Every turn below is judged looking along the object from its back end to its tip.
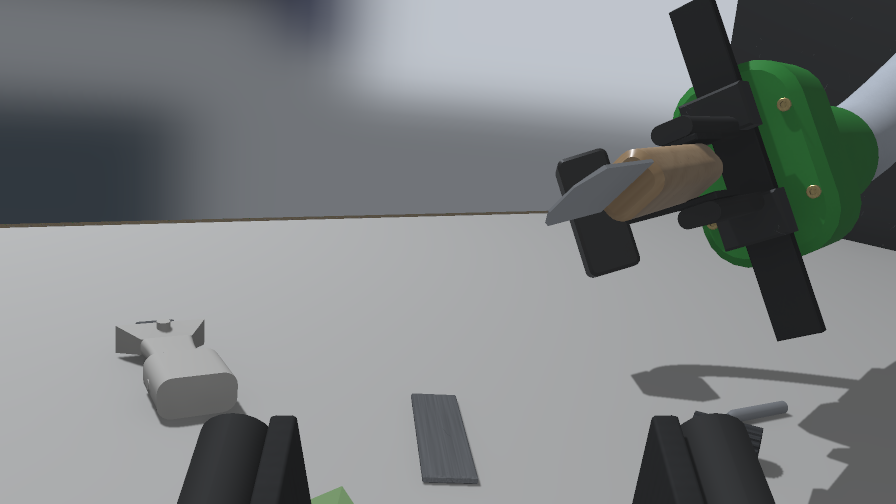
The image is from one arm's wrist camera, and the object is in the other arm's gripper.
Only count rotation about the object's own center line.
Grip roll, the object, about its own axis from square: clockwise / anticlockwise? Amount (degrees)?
Clockwise, 23.1°
